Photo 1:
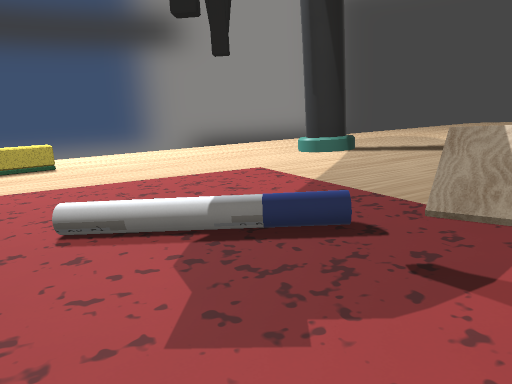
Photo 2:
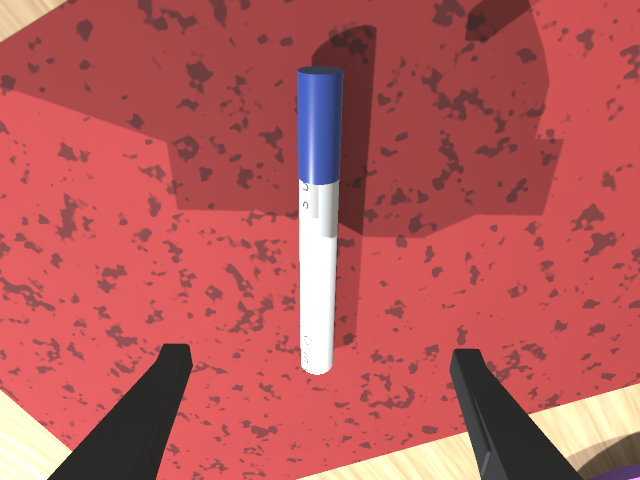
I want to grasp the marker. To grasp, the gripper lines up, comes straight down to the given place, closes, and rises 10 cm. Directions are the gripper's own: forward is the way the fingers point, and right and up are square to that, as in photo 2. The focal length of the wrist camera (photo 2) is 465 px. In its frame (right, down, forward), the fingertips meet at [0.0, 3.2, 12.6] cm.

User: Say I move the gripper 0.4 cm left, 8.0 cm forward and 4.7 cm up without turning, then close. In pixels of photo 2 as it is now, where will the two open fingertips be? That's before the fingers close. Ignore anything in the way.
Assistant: [219, 104] and [409, 107]

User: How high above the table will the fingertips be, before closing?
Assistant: 0.6 cm

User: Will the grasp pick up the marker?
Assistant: Yes
